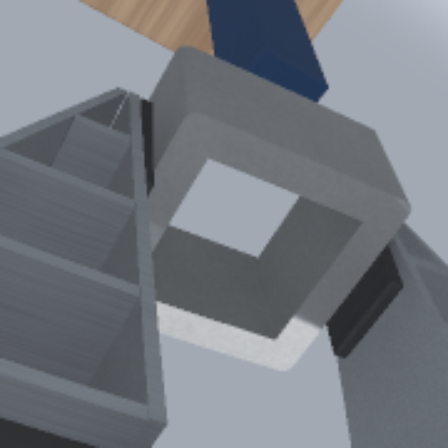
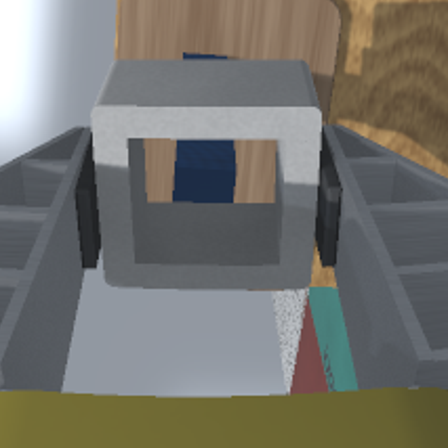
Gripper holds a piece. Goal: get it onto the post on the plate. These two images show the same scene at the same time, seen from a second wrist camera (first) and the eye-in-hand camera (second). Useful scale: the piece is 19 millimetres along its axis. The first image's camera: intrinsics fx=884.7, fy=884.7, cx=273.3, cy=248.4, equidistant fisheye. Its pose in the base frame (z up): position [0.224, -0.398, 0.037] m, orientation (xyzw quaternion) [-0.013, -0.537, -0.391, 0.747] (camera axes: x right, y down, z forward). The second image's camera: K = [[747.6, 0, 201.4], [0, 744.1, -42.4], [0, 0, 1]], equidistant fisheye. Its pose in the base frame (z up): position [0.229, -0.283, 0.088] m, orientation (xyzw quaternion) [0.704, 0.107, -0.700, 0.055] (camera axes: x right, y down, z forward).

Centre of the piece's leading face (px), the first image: (229, 177)
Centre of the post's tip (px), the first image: (275, 98)
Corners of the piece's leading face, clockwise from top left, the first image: (180, 40), (380, 132), (269, 289), (81, 223)
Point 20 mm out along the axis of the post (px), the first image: (294, 169)
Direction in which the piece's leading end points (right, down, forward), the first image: [-0.15, -0.61, 0.78]
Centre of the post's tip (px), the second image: (203, 194)
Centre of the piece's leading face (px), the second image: (210, 147)
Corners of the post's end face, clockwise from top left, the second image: (174, 166), (236, 170), (231, 221), (171, 217)
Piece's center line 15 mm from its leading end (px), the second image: (207, 191)
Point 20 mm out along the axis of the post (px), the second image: (203, 256)
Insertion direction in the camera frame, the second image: [0.00, -0.23, 0.97]
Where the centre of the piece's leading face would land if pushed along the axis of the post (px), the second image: (210, 135)
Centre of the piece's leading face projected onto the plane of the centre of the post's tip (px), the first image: (227, 161)

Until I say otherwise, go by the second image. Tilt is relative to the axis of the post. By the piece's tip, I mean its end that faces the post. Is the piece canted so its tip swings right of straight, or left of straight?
Right

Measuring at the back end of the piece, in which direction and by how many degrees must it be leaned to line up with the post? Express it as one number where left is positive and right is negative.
-1.9°

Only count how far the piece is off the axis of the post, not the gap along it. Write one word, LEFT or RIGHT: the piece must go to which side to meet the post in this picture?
LEFT

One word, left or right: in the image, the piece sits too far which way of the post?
right

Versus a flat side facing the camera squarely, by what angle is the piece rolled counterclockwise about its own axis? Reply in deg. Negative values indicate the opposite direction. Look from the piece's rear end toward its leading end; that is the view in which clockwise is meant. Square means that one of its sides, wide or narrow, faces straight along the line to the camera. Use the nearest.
+3.3

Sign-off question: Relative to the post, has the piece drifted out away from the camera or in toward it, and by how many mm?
In toward the camera, 12.7 mm

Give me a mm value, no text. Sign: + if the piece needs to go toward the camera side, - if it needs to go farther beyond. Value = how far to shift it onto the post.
-12.7

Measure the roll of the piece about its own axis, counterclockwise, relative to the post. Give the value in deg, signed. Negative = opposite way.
+4.9

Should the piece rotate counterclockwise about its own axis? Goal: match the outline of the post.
No
